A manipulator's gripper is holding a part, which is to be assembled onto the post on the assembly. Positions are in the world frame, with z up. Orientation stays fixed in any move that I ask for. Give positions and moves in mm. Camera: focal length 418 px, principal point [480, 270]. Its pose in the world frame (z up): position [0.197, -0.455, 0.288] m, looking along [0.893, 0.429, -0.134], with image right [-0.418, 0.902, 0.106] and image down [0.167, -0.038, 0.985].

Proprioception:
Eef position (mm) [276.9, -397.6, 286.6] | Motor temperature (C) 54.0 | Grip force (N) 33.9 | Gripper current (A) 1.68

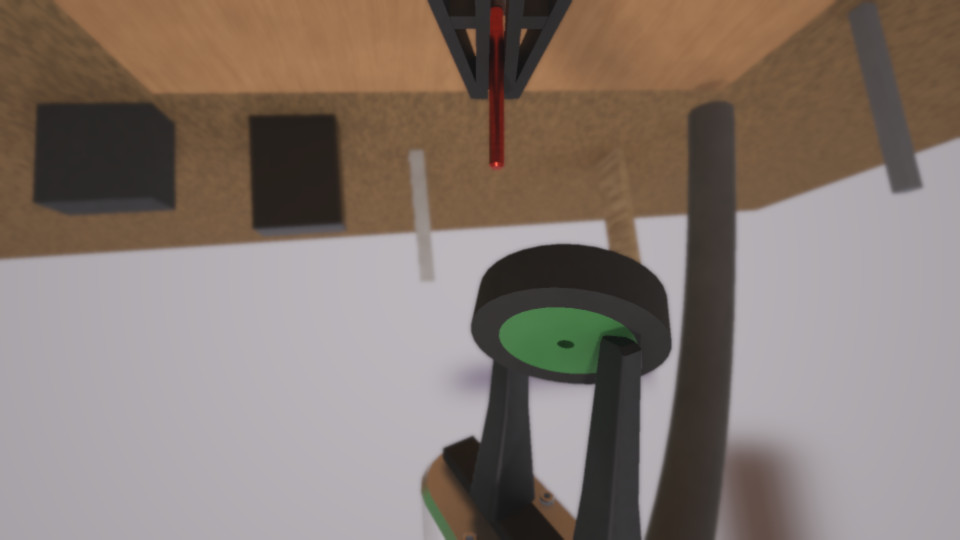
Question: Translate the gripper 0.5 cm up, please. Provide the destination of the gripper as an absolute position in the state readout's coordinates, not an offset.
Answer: [276.9, -397.6, 291.6]
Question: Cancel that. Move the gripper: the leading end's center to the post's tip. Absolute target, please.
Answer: [266.3, -418.4, 260.0]
